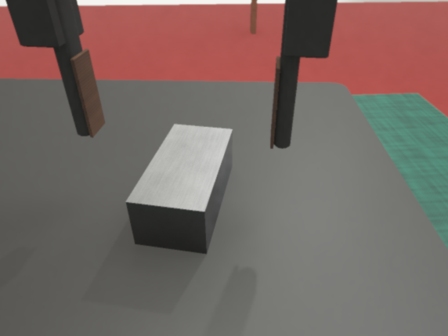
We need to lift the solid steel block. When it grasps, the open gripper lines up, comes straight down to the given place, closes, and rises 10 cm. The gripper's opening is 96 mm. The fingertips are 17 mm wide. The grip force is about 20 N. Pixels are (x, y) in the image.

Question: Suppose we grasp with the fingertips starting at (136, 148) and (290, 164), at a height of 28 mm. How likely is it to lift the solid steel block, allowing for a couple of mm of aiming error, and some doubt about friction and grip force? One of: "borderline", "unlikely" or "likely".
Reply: borderline
